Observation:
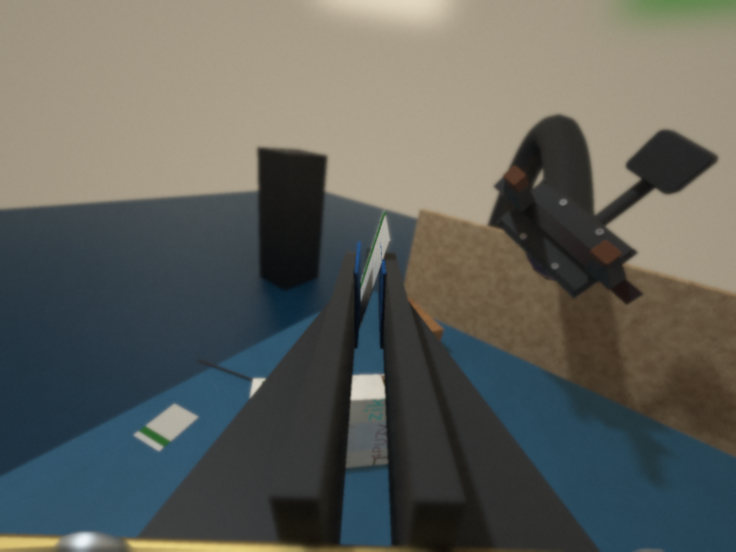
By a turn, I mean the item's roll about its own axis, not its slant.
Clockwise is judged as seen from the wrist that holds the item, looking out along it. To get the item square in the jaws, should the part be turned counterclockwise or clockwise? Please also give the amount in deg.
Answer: 16 degrees counterclockwise
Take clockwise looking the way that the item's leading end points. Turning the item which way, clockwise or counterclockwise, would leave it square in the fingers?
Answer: Counterclockwise
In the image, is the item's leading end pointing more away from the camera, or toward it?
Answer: Away
